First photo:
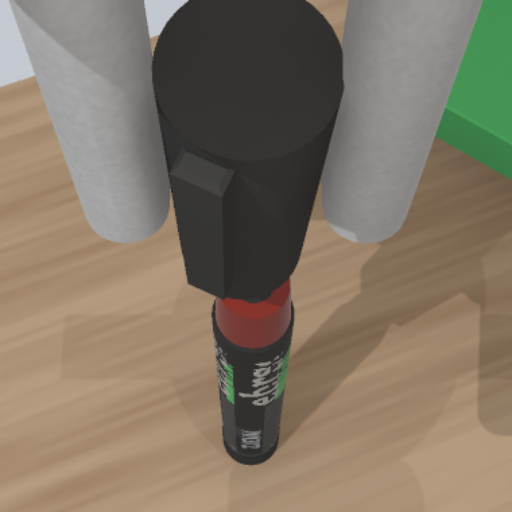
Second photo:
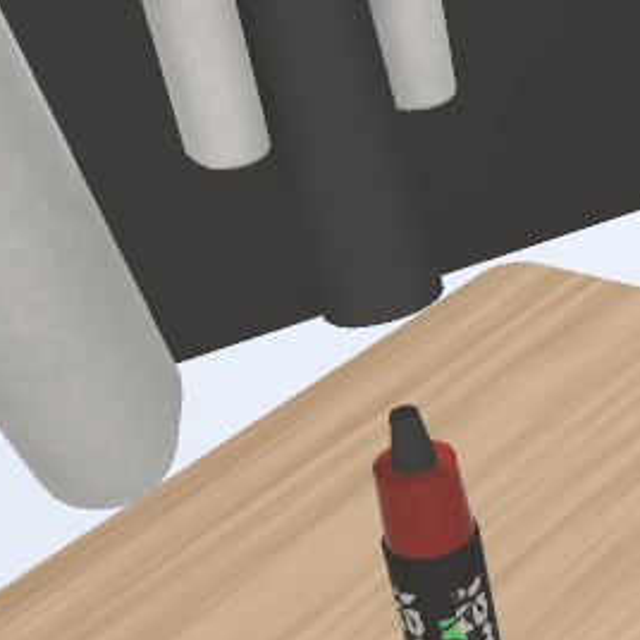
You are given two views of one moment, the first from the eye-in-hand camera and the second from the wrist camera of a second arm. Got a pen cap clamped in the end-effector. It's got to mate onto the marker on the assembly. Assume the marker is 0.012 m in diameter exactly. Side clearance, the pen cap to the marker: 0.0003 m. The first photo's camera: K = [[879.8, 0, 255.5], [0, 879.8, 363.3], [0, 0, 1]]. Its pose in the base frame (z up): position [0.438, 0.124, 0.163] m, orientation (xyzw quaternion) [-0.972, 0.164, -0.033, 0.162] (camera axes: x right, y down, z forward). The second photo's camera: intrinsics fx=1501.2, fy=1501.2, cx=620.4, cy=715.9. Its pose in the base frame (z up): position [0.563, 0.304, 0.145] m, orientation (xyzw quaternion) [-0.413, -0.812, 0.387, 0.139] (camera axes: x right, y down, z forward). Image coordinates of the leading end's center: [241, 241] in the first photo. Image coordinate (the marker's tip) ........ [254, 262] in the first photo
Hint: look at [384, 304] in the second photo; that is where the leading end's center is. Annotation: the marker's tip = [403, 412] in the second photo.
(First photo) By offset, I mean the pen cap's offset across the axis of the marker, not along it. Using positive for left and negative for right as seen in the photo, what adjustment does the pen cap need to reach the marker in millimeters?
-2 mm

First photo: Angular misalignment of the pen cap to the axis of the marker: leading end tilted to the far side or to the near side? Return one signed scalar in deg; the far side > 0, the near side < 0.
+8

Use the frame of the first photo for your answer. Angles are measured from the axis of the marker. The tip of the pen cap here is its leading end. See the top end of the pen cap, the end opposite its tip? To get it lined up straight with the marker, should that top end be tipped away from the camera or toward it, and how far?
Away from the camera, 8 degrees.

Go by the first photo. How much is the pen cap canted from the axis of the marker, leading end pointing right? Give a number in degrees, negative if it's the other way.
-1

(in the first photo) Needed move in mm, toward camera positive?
-3 mm

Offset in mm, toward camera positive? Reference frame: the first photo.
3 mm

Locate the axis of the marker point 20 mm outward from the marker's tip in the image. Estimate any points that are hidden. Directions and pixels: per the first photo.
[255, 188]

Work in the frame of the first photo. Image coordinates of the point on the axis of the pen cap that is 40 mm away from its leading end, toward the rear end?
[248, 78]

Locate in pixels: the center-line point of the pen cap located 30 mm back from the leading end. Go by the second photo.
[308, 40]

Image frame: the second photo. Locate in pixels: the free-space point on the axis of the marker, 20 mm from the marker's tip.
[370, 260]

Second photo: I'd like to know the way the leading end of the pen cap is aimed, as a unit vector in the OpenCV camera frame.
[0.19, 0.80, 0.56]

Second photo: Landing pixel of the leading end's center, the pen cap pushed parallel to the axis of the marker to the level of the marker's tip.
[404, 397]

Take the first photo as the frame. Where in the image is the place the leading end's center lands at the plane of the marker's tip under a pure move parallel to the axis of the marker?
[242, 284]

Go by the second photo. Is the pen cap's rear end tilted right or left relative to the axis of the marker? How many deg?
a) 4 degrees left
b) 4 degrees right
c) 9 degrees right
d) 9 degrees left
a
